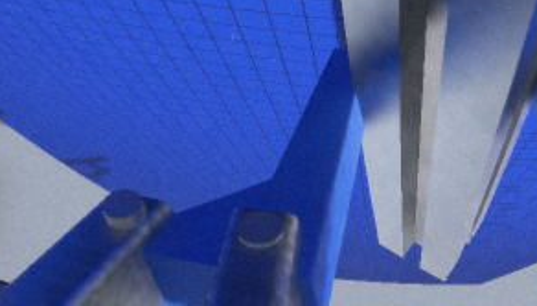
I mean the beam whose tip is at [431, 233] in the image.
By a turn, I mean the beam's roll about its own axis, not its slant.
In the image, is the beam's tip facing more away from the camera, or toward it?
away

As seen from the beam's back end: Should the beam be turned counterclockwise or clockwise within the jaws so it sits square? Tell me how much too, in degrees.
counterclockwise, 30 deg
